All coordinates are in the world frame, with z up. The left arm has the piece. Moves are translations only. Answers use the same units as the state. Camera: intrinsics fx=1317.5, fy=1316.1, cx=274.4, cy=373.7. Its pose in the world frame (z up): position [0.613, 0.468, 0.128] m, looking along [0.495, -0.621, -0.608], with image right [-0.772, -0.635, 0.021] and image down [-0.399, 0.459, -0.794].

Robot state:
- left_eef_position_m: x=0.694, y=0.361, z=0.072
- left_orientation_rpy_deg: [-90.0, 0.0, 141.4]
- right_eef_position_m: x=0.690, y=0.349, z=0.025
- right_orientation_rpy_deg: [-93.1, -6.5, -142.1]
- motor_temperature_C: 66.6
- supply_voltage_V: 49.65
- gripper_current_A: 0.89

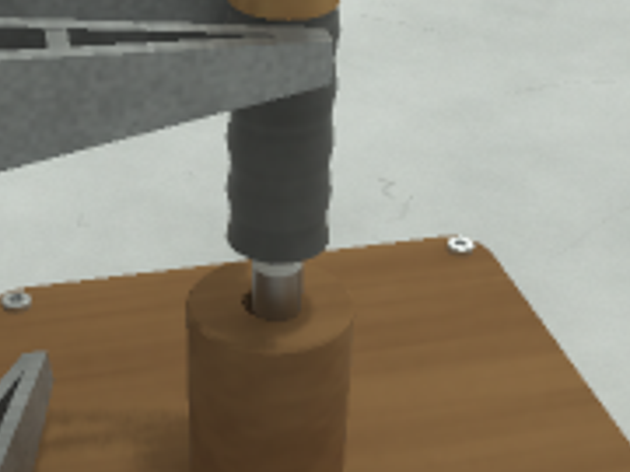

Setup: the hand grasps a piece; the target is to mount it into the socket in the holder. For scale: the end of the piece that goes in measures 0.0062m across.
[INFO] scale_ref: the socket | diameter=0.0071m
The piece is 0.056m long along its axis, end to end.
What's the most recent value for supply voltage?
49.65 V
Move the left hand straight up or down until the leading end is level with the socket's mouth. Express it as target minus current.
x=0.000, y=0.000, z=0.000
